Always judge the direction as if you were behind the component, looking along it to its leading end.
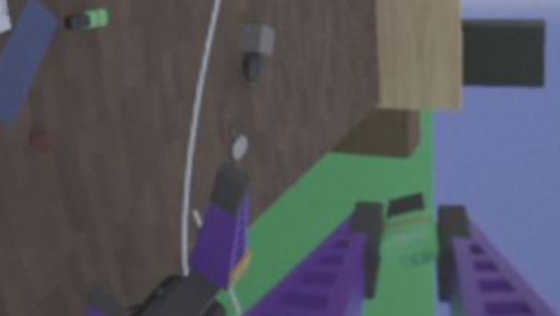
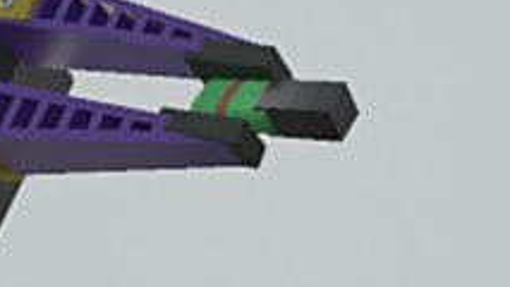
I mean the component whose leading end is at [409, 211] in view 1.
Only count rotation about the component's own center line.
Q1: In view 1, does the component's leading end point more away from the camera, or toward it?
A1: Away
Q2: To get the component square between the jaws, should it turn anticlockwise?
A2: No
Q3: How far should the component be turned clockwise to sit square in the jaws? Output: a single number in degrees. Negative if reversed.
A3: 16
